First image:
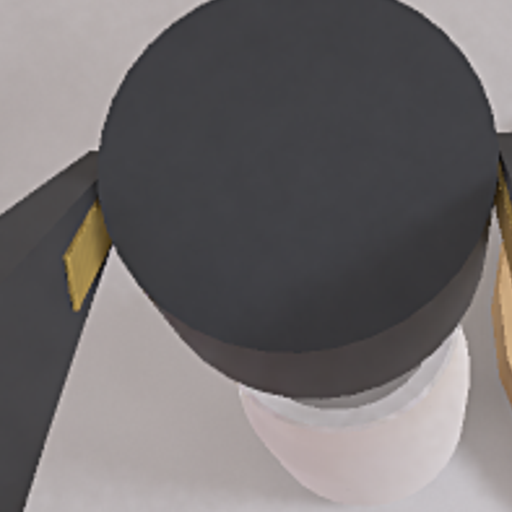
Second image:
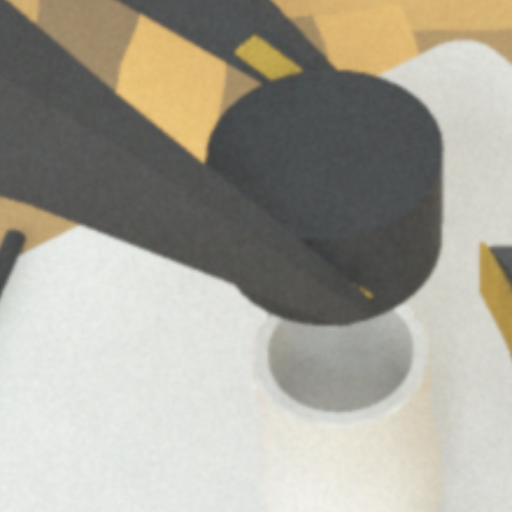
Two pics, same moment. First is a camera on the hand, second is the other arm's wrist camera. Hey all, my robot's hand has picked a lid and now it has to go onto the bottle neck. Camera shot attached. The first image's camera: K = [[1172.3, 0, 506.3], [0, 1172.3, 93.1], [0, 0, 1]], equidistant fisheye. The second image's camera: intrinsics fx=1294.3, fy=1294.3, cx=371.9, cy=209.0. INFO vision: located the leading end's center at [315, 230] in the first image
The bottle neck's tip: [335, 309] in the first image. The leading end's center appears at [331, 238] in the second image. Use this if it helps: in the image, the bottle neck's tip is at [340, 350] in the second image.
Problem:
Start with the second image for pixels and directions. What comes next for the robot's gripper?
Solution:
It's lined up and straight, so slide it straight on.
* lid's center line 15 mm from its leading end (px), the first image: [302, 182]
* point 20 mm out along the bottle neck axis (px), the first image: [324, 267]
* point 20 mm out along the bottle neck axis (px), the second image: [335, 288]
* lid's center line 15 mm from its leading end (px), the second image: [327, 181]
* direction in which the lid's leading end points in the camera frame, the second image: [0.03, 0.67, 0.74]
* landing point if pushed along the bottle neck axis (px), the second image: [340, 350]
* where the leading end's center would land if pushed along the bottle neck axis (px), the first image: [336, 309]
